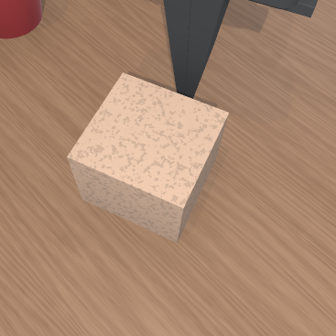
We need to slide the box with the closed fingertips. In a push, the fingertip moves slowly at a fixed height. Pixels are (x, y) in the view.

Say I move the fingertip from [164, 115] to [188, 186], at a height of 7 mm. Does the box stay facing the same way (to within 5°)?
No.
